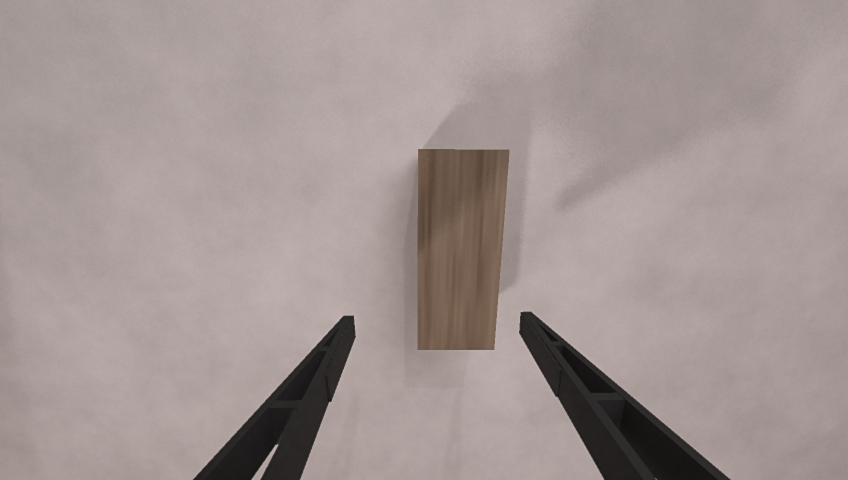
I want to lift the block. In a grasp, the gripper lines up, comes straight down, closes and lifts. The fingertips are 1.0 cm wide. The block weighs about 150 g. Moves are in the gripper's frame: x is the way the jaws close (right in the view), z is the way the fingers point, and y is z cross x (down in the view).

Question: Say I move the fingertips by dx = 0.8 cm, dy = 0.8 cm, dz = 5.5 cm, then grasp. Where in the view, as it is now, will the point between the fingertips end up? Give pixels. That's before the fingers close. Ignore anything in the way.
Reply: [445, 288]

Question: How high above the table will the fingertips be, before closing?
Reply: 2.9 cm

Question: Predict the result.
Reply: It's held firmly, and lifts cleanly.

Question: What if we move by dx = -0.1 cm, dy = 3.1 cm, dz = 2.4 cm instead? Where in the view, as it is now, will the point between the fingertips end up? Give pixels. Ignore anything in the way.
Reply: [433, 352]

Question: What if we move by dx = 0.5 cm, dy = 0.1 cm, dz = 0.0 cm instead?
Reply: [448, 326]

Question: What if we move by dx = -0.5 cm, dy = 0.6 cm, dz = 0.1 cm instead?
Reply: [426, 335]

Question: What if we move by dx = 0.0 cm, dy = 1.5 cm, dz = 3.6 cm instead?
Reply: [434, 313]
